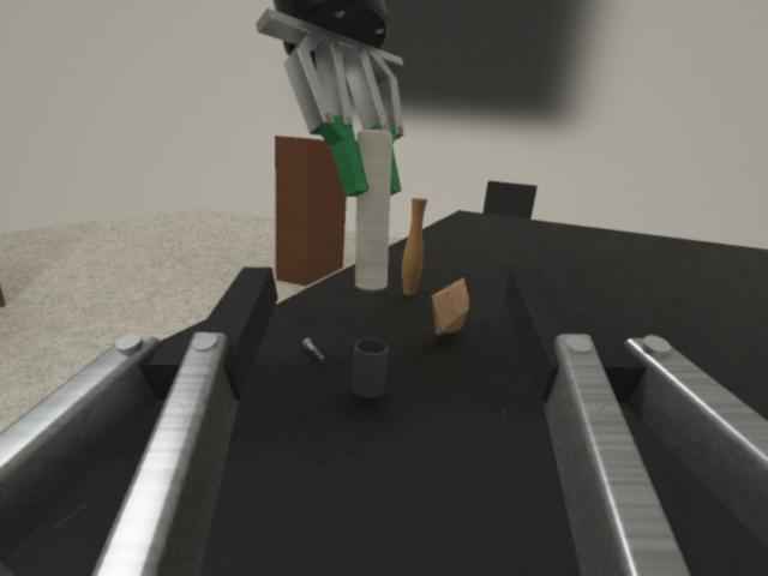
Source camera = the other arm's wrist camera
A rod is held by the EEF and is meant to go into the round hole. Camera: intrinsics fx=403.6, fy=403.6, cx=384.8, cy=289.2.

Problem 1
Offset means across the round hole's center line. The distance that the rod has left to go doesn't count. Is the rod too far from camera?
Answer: No
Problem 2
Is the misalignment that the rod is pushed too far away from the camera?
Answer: No
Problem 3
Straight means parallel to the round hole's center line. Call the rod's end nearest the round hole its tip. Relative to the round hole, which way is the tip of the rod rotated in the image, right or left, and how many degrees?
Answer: Right, 3 degrees
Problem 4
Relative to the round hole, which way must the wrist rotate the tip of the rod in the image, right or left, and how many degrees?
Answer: Left, 3 degrees
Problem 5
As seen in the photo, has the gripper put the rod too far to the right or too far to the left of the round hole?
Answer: It has put it too far to the left.
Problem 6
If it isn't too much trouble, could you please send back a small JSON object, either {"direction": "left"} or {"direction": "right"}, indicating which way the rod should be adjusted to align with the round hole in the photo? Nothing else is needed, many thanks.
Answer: {"direction": "right"}
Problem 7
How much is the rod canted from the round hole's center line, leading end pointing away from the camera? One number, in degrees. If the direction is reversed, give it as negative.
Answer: -4
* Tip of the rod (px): (371,287)
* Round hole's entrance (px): (371,346)
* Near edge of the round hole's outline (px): (371,353)
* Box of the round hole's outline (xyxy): [356, 339, 386, 353]
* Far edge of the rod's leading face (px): (371,284)
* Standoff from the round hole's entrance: 48 mm
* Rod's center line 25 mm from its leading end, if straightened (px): (373,253)
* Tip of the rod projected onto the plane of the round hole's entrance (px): (366,349)
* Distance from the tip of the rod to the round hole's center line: 7 mm
